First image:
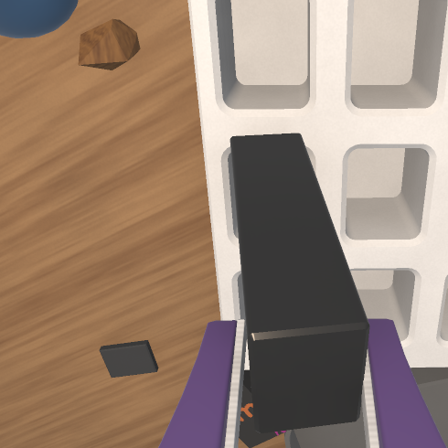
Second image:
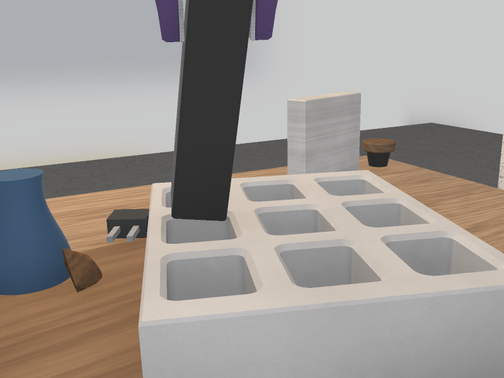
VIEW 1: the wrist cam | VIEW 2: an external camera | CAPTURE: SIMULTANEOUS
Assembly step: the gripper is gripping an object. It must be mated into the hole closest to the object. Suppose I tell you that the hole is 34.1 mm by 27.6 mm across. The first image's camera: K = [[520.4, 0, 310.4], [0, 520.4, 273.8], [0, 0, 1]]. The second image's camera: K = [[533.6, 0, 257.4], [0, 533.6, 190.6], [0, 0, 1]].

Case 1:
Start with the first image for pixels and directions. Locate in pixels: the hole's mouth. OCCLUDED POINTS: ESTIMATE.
(270, 199)

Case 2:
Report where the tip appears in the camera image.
(267, 175)

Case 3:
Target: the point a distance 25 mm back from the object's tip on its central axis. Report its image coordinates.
(275, 214)

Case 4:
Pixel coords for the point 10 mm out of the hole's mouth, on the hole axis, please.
(268, 210)

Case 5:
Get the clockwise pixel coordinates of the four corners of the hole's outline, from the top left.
(226, 150), (309, 150), (309, 242), (233, 243)

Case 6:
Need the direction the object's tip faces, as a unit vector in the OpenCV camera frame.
[-0.16, -0.60, 0.78]

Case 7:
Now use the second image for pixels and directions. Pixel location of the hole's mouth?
(199, 225)

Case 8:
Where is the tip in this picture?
(197, 206)

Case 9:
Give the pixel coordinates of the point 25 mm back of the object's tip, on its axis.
(202, 151)

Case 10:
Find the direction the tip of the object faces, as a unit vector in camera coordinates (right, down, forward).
[-0.13, 0.92, 0.37]

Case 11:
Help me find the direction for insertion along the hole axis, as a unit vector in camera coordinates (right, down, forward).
[0.02, 0.96, 0.27]

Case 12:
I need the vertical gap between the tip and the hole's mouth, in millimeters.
5.2 mm

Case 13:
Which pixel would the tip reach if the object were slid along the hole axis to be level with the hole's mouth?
(197, 217)

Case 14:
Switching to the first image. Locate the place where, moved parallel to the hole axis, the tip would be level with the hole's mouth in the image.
(268, 170)

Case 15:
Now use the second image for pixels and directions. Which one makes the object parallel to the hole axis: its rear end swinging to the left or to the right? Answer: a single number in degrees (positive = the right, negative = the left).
-8

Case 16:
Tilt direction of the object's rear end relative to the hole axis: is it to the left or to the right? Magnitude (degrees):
right, 8 degrees

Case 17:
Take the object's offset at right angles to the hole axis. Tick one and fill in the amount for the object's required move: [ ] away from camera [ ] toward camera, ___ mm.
Toward camera, 10.3 mm

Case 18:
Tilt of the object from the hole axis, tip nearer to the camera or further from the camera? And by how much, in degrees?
further, 7 degrees

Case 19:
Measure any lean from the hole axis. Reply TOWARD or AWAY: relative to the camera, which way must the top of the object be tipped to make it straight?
AWAY

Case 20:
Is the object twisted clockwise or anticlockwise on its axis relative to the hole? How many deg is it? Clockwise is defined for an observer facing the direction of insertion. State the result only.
0 degrees
